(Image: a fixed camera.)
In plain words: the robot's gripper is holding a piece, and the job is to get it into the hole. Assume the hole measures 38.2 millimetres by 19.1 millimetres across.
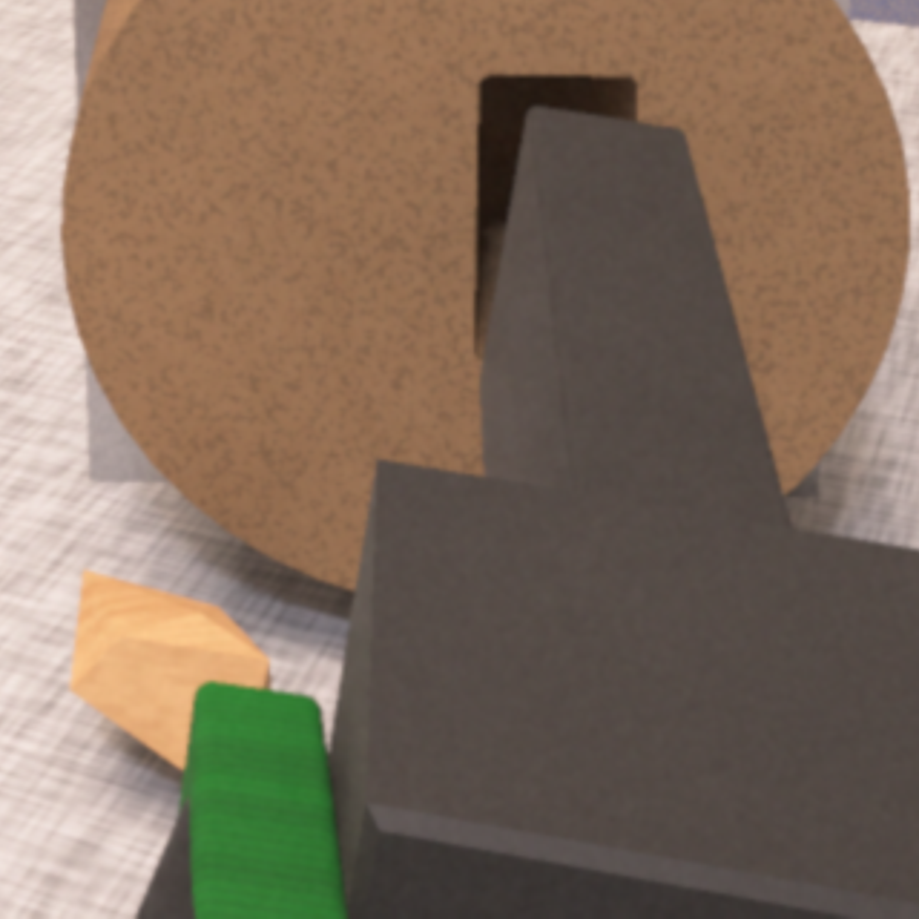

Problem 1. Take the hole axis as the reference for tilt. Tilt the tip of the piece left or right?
Left
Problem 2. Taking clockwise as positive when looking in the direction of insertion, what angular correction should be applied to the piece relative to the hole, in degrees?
-8.0°
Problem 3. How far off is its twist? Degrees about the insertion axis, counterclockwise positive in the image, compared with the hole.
-8.0
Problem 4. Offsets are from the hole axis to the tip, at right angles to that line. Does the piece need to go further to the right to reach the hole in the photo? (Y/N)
N
